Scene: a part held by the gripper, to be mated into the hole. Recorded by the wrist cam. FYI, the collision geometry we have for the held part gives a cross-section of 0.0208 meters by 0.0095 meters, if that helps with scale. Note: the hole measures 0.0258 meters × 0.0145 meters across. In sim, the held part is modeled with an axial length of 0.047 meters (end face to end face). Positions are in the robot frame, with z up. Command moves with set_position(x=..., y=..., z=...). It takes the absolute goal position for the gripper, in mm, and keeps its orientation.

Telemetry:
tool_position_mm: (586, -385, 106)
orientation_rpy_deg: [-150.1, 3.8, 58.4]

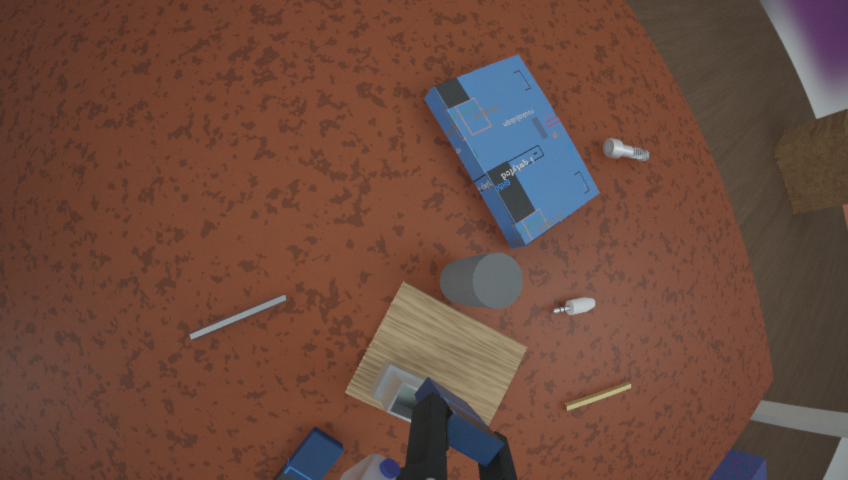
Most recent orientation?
[-150.1, 3.8, 58.4]

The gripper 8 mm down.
set_position(x=586, y=-385, z=98)
